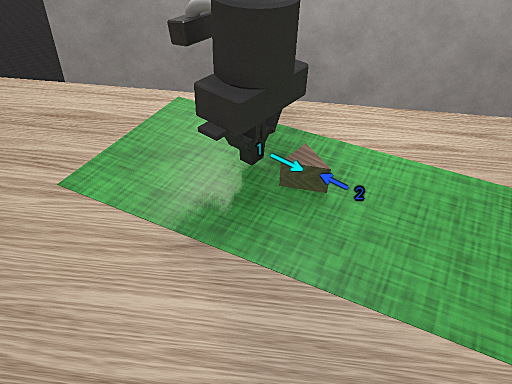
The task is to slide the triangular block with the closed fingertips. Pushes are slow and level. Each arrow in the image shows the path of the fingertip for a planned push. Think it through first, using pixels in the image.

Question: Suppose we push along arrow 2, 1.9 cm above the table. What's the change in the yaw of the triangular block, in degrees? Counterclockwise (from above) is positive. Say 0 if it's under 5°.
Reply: Center of mass: (304, 169)
Path: (346, 187) to (322, 175)
The line of the push goes through the center of mass.
That leaves almost no lever to turn it.
Answer: 0
